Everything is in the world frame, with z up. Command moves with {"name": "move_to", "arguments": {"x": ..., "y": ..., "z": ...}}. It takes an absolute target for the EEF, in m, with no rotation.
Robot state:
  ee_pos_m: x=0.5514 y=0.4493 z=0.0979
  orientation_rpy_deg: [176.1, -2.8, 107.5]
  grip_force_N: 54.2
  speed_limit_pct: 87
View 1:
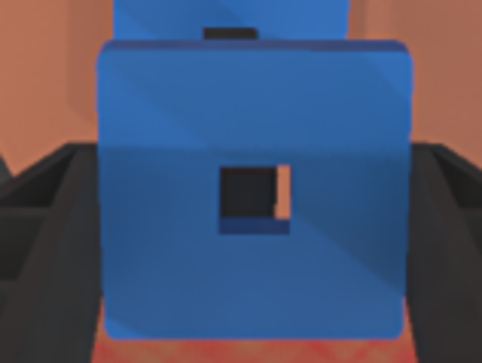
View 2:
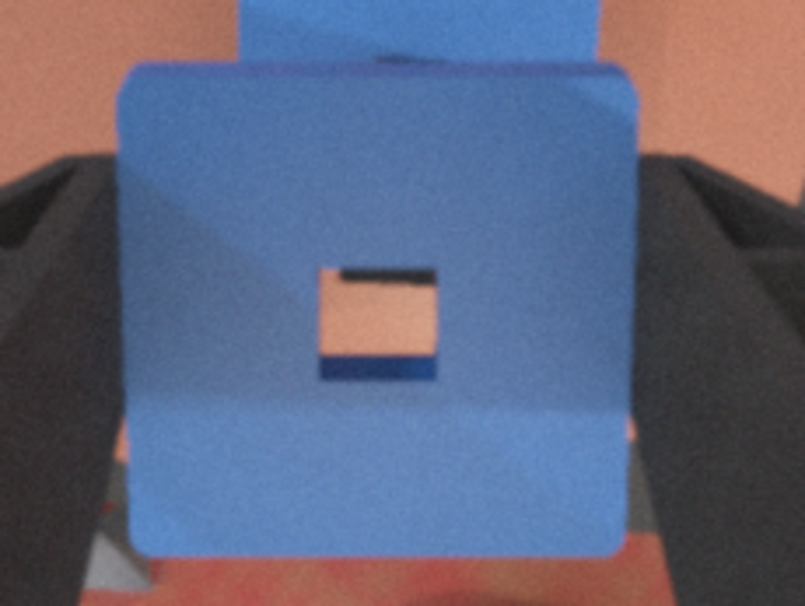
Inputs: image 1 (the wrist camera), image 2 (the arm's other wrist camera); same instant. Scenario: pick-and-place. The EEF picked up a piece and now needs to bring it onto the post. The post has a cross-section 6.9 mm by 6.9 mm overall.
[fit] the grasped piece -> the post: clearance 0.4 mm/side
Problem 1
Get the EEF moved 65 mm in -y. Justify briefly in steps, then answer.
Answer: Now at x=0.5514 y=0.4493 z=0.0979
Move by x=0.0000 y=-0.0650 z=0.0000
x: 0.5514 + 0.0000 = 0.5514
y: 0.4493 - 0.0650 = 0.3843
z: 0.0979 + 0.0000 = 0.0979
=> {"name": "move_to", "arguments": {"x": 0.5514, "y": 0.3843, "z": 0.0979}}
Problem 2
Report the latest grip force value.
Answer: 54.2 N
